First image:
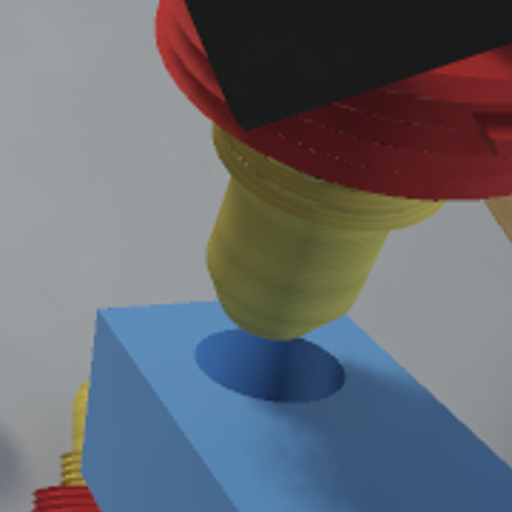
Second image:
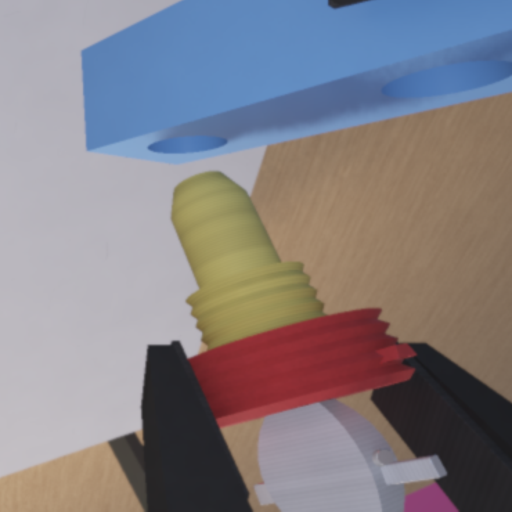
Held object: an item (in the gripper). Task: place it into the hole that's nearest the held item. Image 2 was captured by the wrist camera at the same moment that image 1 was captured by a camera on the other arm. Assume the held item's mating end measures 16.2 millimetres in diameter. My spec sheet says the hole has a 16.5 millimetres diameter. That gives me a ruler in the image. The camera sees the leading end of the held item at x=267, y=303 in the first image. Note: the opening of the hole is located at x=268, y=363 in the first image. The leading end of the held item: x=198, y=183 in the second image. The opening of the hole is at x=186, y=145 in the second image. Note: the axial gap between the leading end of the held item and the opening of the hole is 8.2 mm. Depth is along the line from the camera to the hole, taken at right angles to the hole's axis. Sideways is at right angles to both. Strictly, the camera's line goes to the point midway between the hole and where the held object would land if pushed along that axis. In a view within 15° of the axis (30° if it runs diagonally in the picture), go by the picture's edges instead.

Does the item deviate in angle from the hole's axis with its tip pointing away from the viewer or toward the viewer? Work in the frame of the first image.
Away
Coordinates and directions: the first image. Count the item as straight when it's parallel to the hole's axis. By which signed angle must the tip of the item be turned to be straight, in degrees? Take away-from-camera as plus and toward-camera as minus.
-18°
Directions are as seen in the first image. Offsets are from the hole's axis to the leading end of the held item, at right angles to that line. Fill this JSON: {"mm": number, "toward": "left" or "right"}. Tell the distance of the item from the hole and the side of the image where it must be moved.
{"mm": 1, "toward": "right"}
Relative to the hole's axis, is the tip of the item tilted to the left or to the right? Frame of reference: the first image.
Left
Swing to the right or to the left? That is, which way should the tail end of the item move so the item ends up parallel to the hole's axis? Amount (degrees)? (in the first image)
Left, 9°
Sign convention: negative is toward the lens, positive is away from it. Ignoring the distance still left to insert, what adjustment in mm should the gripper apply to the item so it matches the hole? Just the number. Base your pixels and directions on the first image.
1
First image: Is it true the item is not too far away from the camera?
Yes
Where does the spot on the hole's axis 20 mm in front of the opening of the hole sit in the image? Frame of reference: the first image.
x=297, y=201
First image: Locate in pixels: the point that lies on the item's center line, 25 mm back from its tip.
x=340, y=126
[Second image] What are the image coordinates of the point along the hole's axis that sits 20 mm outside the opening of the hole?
x=196, y=239
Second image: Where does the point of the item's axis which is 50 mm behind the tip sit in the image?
x=315, y=443
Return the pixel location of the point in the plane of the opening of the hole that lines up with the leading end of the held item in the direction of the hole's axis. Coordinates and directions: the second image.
x=194, y=145
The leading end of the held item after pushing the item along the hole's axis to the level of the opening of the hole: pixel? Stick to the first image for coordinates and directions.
x=256, y=367
